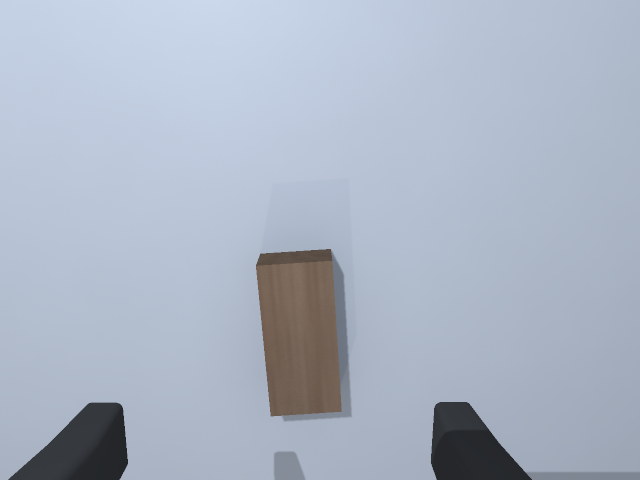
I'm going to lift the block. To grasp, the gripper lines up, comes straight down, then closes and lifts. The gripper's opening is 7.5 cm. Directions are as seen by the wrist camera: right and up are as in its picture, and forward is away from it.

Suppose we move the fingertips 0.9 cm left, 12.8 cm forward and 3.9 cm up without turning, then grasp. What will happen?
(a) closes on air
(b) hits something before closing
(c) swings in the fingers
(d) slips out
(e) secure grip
e
